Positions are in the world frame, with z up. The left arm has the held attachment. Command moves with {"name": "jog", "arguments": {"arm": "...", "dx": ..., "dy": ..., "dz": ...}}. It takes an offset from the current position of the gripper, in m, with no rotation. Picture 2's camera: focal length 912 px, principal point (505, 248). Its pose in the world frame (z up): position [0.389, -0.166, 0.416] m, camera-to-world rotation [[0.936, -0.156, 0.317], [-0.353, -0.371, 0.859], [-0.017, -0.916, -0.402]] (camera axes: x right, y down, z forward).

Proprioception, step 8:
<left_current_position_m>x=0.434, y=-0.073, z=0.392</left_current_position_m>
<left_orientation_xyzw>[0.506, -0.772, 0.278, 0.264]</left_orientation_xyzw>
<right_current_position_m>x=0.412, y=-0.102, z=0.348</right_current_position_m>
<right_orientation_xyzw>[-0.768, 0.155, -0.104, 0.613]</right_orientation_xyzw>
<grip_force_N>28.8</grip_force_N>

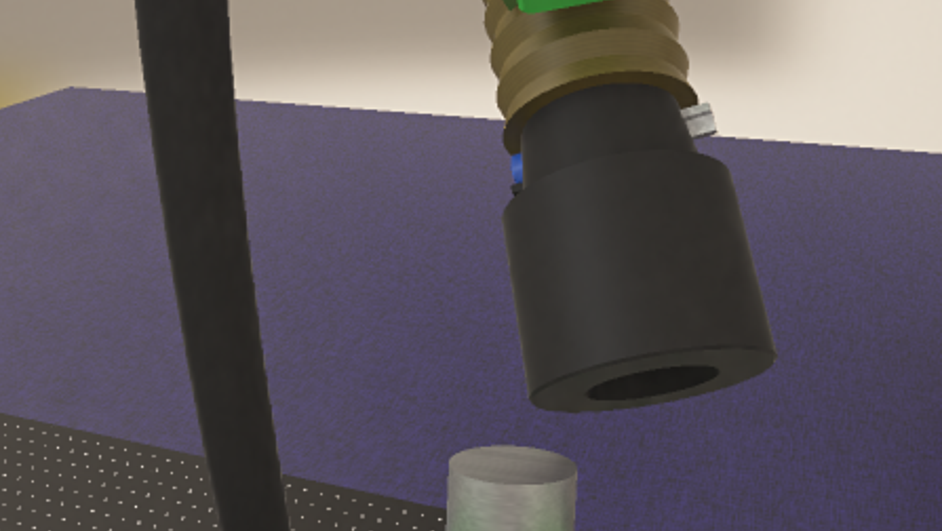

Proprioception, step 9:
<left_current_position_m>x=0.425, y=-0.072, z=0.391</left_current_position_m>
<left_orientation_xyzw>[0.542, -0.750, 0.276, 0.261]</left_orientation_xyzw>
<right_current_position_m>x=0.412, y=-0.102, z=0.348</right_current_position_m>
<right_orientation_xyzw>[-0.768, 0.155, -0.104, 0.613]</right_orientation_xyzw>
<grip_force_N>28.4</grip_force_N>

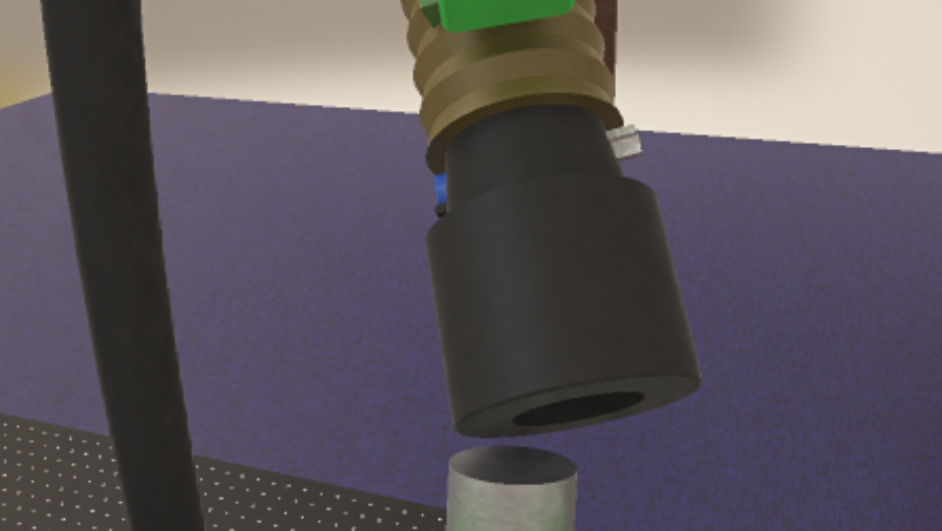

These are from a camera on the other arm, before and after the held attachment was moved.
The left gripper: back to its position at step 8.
{"name": "jog", "arguments": {"arm": "left", "dx": 0.009, "dy": -0.001, "dz": 0.001}}
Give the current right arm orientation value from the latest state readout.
[-0.768, 0.155, -0.104, 0.613]
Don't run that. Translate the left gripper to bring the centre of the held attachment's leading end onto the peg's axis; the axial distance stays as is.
{"name": "jog", "arguments": {"arm": "left", "dx": -0.005, "dy": 0.003, "dz": 0.000}}
